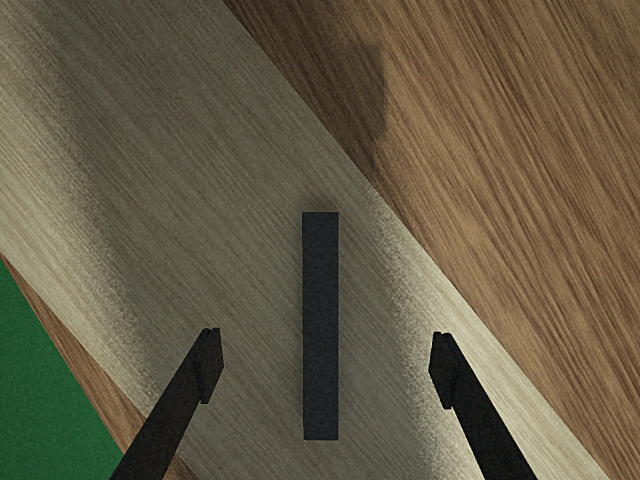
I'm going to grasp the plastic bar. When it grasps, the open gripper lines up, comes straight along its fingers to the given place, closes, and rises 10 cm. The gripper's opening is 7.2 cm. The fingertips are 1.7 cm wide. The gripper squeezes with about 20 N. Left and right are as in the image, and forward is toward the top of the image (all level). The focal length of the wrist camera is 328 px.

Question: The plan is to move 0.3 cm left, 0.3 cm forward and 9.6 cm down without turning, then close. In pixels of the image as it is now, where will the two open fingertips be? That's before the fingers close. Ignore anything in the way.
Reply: (264, 283) and (377, 285)

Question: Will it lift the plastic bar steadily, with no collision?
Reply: Yes.

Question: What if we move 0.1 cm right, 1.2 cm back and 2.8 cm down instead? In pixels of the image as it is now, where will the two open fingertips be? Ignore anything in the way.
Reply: (245, 350) and (412, 353)

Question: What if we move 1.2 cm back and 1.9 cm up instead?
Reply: (201, 412) and (450, 418)
